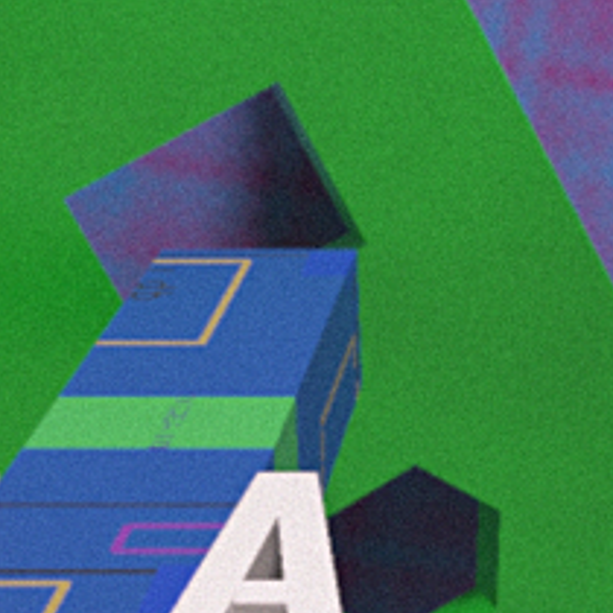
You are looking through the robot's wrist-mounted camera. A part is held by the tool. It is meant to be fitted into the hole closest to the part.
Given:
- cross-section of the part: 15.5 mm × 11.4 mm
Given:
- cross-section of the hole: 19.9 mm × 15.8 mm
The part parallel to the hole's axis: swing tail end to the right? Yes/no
Yes

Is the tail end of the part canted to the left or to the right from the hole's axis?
Left

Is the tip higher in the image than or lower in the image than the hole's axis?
Lower

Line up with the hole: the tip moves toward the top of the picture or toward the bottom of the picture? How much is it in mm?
Up, 6 mm

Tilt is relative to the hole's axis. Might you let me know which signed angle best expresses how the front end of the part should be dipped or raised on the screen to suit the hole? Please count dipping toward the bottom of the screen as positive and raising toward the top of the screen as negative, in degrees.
+8.1°

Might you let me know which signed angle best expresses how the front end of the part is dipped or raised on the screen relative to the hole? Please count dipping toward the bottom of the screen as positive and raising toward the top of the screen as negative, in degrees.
-8.1°

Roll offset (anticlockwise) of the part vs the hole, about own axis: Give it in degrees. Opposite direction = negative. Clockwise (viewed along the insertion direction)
-26.0

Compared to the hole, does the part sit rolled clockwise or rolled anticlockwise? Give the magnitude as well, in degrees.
Clockwise, 26.0 deg

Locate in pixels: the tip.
x=263, y=316

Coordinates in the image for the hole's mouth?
x=218, y=222

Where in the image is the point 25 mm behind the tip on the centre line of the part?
x=205, y=431

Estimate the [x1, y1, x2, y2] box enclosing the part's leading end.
[162, 247, 362, 383]

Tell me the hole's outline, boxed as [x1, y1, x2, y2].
[63, 81, 367, 363]

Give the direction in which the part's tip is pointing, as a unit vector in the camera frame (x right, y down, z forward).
[0.00, -0.27, 0.96]

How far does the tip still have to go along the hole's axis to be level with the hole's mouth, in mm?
Unclear when looking along the axis: roughly 0 to 19 mm. A look from the side would settle it.

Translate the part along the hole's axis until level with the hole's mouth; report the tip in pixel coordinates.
x=246, y=297
